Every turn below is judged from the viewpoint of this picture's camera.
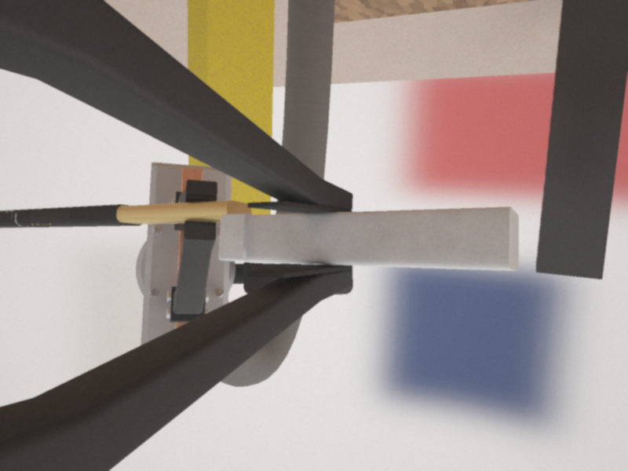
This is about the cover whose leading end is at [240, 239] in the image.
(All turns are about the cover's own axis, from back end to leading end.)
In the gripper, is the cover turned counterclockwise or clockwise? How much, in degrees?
Clockwise, 5 deg

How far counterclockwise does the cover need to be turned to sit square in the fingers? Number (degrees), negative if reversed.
+5
